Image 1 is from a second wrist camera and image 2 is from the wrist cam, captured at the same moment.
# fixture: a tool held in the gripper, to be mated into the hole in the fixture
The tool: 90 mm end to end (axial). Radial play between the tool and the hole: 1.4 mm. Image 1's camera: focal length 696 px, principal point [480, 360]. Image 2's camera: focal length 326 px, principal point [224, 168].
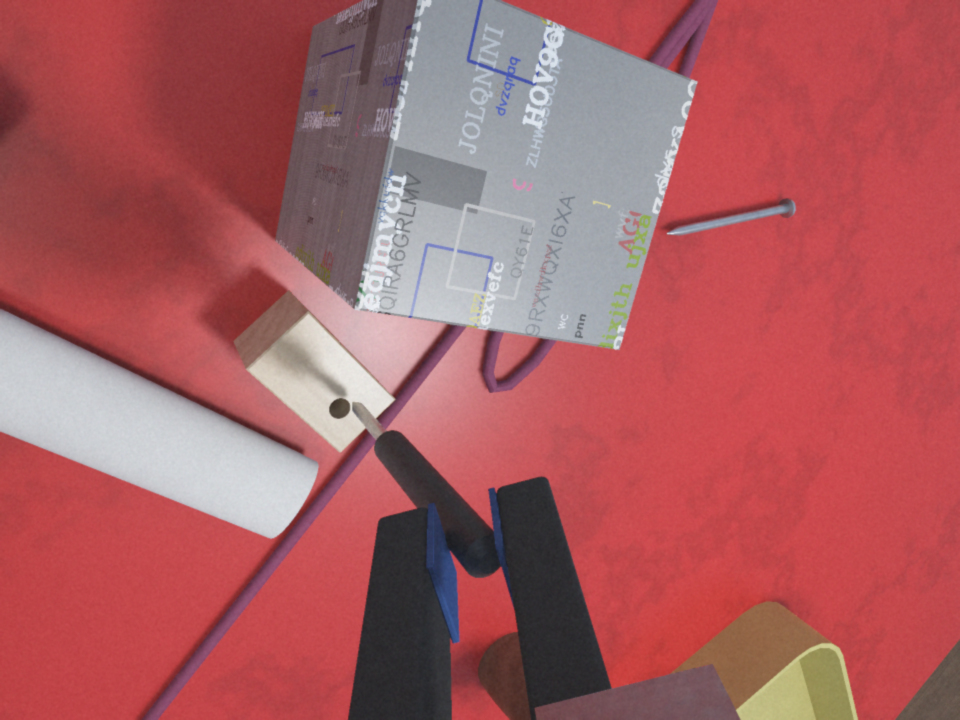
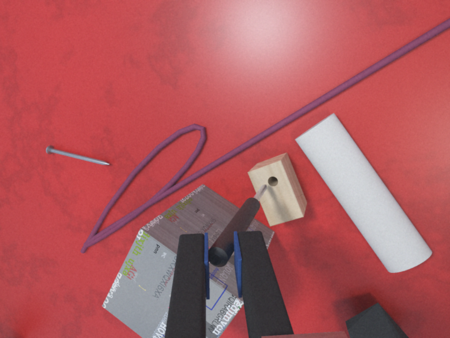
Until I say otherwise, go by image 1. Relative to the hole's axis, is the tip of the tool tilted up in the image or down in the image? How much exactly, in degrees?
2.4 degrees down

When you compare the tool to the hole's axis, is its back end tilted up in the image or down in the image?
up

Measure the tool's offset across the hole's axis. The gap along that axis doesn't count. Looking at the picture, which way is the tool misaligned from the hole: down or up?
Up

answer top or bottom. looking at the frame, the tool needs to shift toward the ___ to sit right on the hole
bottom
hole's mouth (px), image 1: [339, 408]
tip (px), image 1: [353, 402]
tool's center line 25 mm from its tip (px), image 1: [379, 432]
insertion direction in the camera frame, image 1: [-0.43, -0.30, 0.86]
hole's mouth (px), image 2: [272, 181]
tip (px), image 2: [265, 184]
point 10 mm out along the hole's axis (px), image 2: [269, 185]
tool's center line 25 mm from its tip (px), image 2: [256, 198]
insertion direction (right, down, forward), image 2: [0.31, -0.22, 0.92]
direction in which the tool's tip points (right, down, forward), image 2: [0.32, -0.26, 0.91]
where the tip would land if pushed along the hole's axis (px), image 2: [266, 183]
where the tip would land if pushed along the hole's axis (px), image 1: [350, 398]
